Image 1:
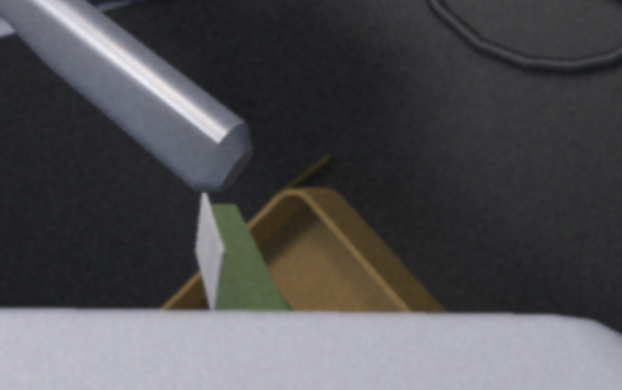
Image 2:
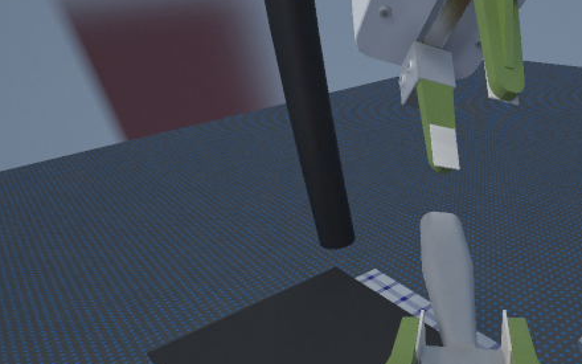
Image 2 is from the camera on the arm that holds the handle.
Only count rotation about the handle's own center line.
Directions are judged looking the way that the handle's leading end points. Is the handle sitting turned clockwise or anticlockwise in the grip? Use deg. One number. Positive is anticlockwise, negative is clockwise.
-7.0
